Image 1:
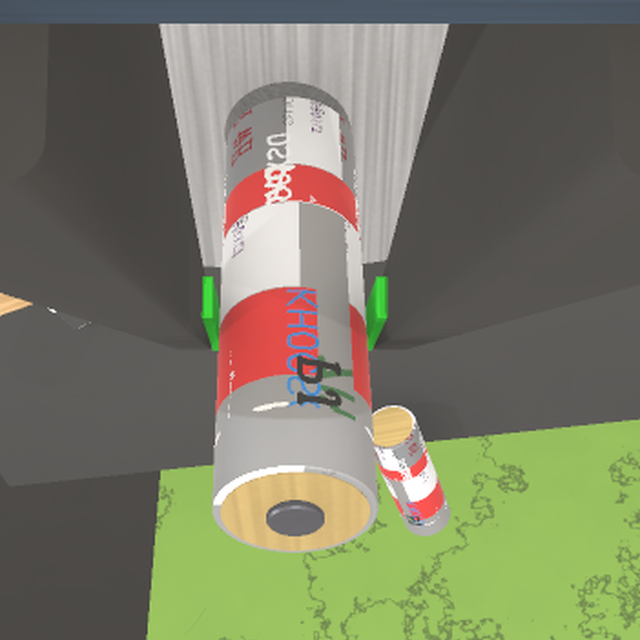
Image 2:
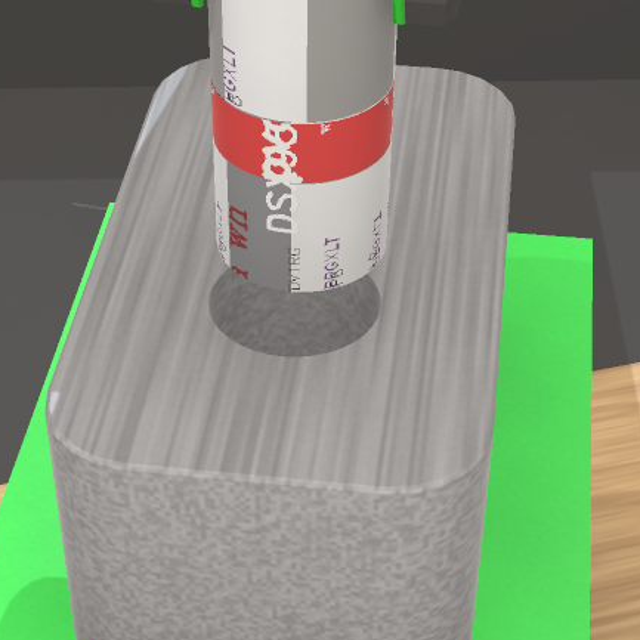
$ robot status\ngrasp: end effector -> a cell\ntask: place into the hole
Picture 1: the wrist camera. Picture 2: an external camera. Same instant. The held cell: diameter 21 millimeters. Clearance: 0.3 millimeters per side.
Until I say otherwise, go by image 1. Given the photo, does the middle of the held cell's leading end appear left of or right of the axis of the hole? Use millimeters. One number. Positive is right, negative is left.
+0.4
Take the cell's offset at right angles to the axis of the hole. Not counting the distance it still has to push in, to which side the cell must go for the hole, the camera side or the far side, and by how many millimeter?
To the far side, 3.0 mm.
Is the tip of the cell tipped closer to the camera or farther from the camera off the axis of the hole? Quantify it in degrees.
closer, 1°
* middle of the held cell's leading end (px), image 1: x=290, y=147
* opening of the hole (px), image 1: x=287, y=134
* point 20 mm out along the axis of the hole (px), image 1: x=288, y=215
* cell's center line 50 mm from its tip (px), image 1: x=293, y=388
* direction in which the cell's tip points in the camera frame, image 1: [0.00, -0.80, 0.60]
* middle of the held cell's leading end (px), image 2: x=301, y=241
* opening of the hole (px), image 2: x=294, y=301
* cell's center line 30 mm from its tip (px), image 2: x=302, y=25
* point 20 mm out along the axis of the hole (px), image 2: x=294, y=167
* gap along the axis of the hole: 7.1 mm
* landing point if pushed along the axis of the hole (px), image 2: x=301, y=286
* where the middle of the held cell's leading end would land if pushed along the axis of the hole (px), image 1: x=290, y=120
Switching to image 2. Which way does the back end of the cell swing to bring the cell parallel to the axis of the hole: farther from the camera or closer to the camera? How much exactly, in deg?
farther, 1°
